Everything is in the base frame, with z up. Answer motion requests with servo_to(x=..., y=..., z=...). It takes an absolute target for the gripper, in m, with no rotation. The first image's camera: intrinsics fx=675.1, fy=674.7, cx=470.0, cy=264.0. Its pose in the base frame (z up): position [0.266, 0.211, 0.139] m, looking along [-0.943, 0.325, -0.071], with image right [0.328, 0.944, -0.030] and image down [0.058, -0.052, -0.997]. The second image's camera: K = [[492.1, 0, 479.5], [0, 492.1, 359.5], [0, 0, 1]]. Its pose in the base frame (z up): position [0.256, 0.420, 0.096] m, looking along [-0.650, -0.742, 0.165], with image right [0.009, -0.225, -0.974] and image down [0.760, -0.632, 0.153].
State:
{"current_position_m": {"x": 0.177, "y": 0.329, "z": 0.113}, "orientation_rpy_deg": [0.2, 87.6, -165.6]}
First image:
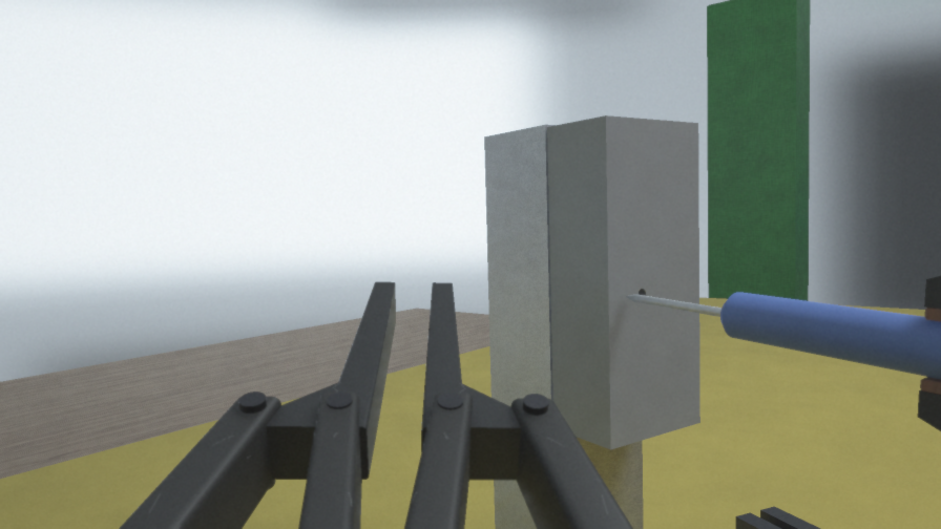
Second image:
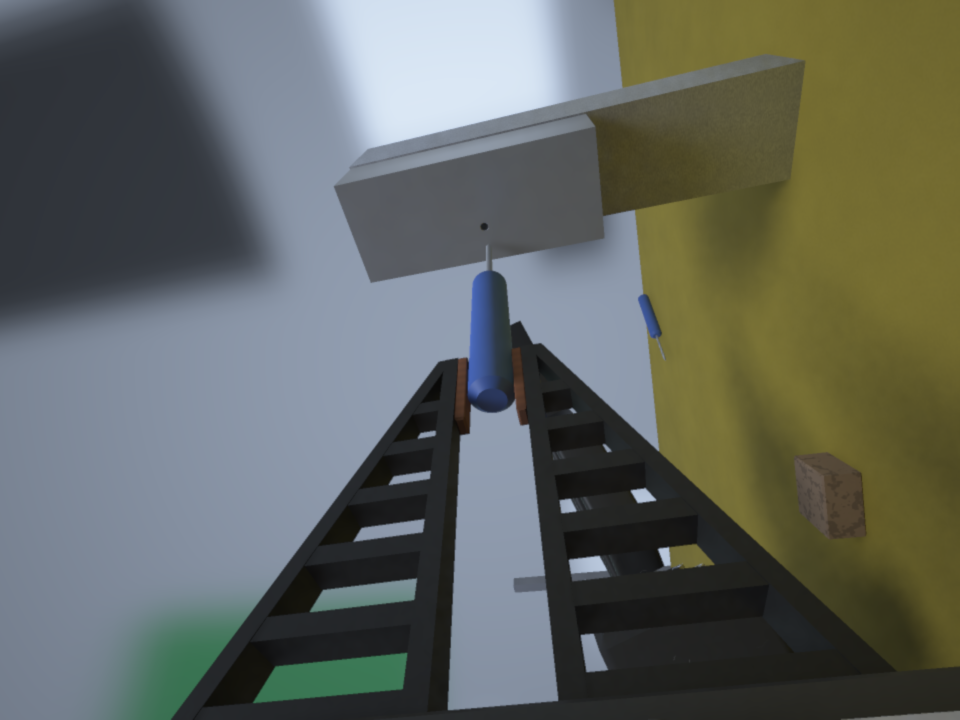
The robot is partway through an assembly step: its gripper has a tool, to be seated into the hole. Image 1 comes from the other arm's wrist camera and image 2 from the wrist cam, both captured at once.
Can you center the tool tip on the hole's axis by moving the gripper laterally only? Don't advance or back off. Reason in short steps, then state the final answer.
Now at {"x": 0.177, "y": 0.329, "z": 0.113}
Move by {"x": -0.002, "y": 0.006, "z": 0.000}
x: 0.177 - 0.002 = 0.175
y: 0.329 + 0.006 = 0.335
z: 0.113 + 0.000 = 0.113
Answer: servo_to(x=0.175, y=0.335, z=0.113)
